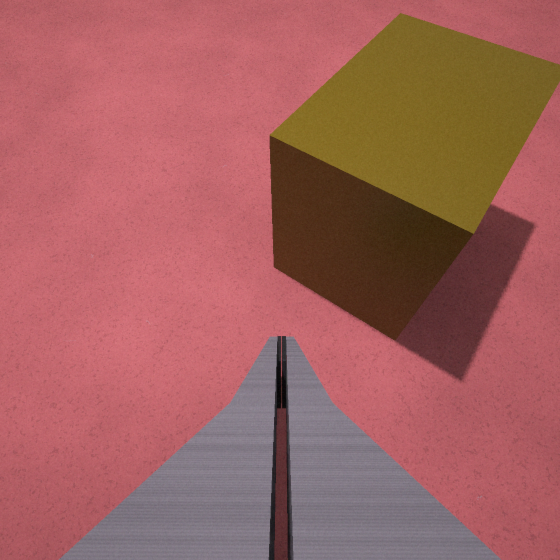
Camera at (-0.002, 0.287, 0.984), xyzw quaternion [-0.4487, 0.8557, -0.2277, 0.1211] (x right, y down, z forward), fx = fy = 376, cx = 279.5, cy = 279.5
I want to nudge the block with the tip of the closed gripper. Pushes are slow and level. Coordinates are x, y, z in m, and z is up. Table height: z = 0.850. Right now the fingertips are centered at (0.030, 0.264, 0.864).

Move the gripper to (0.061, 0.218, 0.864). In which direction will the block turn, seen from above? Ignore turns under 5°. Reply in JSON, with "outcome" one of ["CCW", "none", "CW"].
{"outcome": "CW"}
